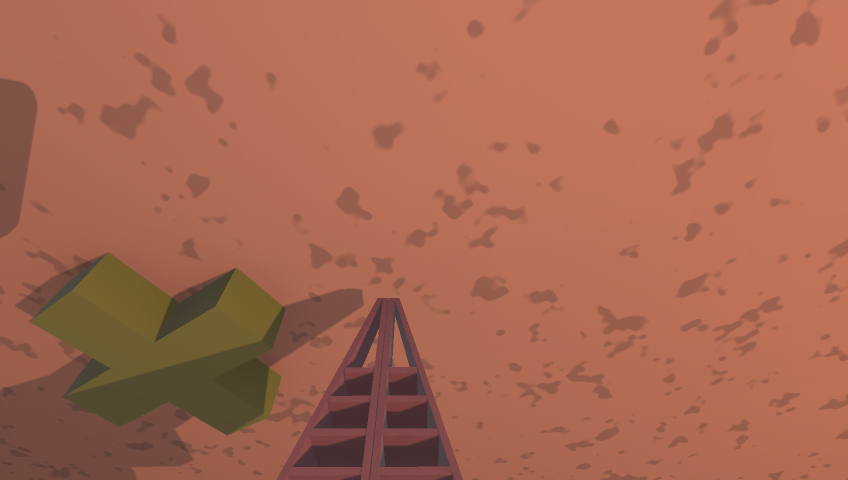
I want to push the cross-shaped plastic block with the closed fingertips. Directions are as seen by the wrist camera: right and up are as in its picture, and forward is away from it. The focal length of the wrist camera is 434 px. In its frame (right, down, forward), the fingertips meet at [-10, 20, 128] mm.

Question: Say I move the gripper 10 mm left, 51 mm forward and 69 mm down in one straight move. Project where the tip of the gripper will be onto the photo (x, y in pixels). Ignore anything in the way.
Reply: [373, 456]

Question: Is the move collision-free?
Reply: Yes.

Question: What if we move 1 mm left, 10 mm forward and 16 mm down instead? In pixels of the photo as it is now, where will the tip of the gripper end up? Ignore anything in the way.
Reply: [388, 353]

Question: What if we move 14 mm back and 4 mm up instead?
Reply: [384, 300]
